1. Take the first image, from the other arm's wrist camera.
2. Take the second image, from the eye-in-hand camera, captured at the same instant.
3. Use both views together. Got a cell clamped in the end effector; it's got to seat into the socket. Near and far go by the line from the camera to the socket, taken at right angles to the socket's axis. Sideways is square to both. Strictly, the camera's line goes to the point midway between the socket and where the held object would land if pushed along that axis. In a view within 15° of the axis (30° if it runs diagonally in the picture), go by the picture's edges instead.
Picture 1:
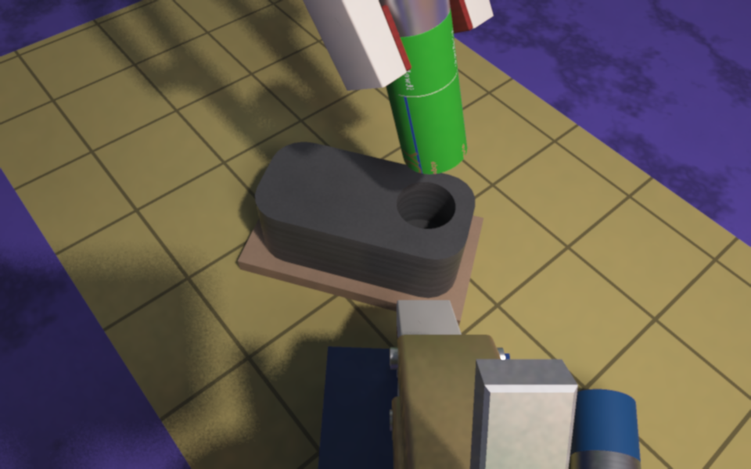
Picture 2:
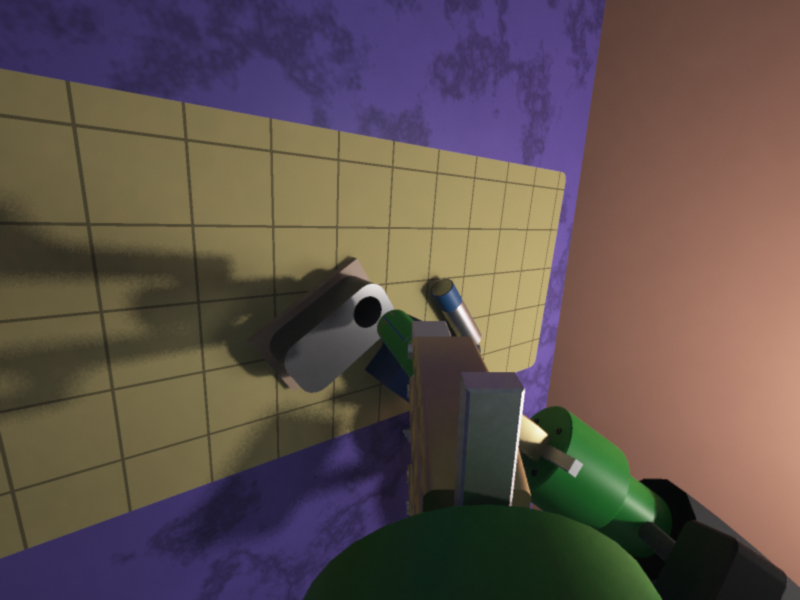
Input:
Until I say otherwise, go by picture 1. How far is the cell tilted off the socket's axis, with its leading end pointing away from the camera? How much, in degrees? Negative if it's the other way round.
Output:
-2
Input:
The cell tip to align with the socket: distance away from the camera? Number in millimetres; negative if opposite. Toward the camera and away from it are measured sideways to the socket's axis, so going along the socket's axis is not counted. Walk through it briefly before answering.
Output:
Picture 1: leading end at (434, 151), socket at (426, 204)
Picture 2: leading end at (393, 325), socket at (368, 312)
Let g be the gap along the axis, d the offset away from picture 1's camera, and s the offset to the right in picture 1
s ≈ 0.0 mm
In picture 1 it looks 17.5 mm out along the axis: 0.62 g + 0.79 d = 17.5
In picture 2 it looks 16.8 mm out along the axis: 0.59 g - 0.76 d + 0.28 s = 16.8
Solving: g = 28.3 mm, d = -0.1 mm
So: 0.1
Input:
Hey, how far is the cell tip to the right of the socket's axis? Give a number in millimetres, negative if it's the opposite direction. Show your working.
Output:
Leading end at (434, 151), socket at (426, 204)
Gap along the axis ≈ 28.4 mm
Pushed straight in, it lands at (426, 204)
Its miss has a component of 0.0 px to the left
Scale that way ≈ 2.75 px/mm
Offset = 0.0 / 2.75 = 0.0 mm
So: 0.0
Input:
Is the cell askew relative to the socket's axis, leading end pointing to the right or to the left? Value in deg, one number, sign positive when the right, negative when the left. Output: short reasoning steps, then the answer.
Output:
Leading end at (434, 151)
50 mm back along its center line: (409, 12)
If it were straight, that would be at (456, 16)
The difference has a component of 47.9 px to the left
At about 3.9 px/mm, that's 47.9 / 3.9 = 12.3 mm
Its tail end leans asin(12.3 / 50) = 14° that way, so its leading end points to the right
So: 14
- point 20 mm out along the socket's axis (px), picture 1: (432, 168)
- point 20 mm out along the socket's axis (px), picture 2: (385, 321)
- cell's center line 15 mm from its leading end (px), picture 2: (403, 337)
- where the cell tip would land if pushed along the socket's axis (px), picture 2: (368, 312)
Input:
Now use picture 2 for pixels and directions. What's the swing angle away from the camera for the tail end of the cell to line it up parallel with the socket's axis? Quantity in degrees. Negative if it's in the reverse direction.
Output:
7
